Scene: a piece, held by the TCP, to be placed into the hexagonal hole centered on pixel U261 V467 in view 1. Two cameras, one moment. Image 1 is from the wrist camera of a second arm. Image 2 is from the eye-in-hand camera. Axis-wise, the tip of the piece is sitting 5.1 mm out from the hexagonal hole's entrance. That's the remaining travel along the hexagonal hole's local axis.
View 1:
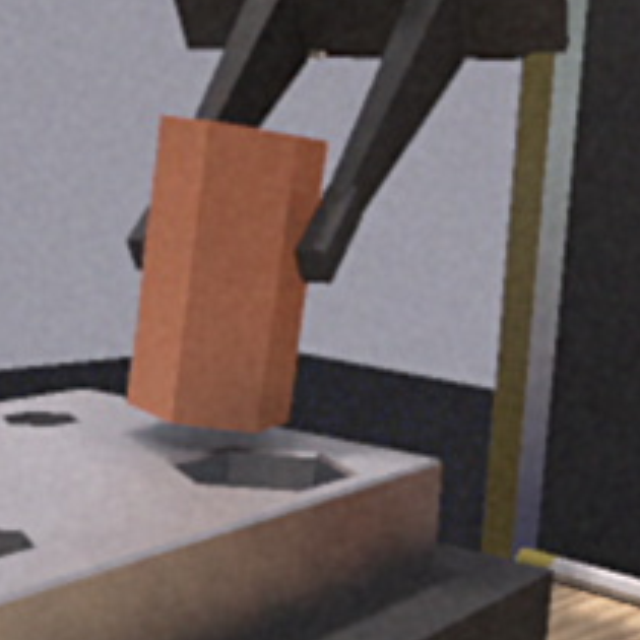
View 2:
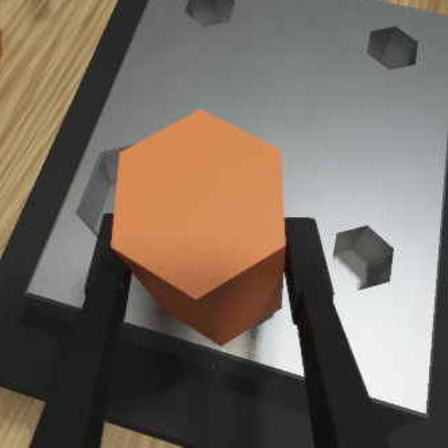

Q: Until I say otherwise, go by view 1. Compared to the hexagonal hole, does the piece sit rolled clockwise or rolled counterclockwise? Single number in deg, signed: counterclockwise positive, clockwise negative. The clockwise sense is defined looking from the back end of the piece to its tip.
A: 15
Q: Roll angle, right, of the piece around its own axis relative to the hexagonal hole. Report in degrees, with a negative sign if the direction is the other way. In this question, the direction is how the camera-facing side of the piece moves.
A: 15
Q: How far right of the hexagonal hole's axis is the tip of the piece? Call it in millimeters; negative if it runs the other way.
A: -12.3
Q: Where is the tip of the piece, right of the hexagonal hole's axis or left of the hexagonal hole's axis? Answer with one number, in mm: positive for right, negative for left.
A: -12.3
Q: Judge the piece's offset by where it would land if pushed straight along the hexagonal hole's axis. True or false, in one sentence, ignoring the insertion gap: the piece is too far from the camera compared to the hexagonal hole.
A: True, it is too far from the camera.
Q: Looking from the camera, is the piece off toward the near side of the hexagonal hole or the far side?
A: Far side
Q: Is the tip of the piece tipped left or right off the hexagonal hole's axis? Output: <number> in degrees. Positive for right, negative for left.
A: -6
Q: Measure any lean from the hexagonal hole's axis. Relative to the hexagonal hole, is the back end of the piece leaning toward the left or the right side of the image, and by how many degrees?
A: Toward the right side, 6 degrees
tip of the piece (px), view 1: (207, 413)
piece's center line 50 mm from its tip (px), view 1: (236, 195)
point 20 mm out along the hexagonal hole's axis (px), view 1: (265, 374)
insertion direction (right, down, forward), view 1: [-0.05, 0.97, 0.25]
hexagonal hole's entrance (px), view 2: (143, 196)
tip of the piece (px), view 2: (221, 272)
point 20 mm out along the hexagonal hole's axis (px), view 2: (137, 170)
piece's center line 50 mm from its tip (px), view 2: (205, 219)
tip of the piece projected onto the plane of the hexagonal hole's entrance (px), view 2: (221, 277)
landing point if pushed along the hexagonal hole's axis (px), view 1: (207, 434)
